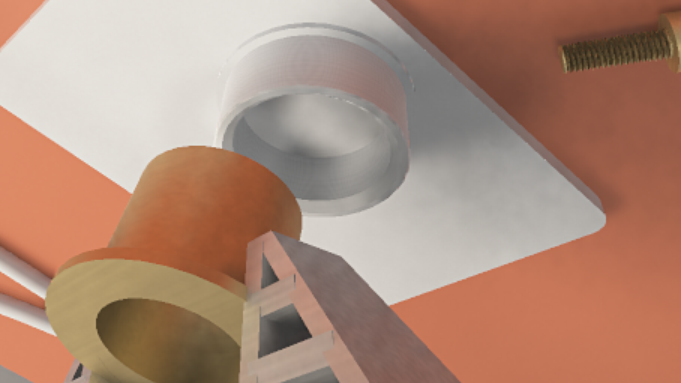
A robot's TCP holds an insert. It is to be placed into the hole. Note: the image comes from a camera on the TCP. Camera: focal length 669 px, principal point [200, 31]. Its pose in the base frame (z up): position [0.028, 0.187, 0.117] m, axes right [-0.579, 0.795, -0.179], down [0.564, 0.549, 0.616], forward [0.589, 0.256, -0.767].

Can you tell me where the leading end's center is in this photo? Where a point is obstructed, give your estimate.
[218, 207]

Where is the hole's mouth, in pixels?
[309, 158]

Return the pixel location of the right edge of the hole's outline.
[389, 170]

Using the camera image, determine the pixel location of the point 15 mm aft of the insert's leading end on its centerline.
[195, 277]

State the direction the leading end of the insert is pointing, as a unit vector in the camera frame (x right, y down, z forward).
[0.28, -0.56, 0.78]

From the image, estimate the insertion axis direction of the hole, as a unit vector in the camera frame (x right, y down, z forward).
[0.18, -0.62, 0.77]

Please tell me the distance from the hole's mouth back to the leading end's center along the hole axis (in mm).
20

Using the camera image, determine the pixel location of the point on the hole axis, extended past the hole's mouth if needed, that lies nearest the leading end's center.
[303, 240]

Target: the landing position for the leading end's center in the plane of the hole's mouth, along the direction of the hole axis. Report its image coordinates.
[234, 127]

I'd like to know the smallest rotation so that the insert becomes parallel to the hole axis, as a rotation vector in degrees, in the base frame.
[-7, -1, 0]

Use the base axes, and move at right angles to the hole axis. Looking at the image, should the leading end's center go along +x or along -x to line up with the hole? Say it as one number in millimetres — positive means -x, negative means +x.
4

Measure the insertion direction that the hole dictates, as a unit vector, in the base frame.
[0.00, 0.00, -1.00]

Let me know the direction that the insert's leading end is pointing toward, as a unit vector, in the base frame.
[-0.03, 0.11, -0.99]

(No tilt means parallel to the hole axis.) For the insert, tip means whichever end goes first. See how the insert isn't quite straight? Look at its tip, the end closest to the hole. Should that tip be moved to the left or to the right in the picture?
Left

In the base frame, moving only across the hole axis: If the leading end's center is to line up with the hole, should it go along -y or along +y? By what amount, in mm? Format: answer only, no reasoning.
17 mm +y

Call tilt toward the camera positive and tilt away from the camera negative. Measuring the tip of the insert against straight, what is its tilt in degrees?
-2.5°

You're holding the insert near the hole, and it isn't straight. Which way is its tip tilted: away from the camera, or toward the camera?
away

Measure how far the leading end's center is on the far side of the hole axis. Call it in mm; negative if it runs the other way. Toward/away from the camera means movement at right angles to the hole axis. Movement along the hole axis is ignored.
-6

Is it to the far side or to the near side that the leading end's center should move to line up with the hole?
far side
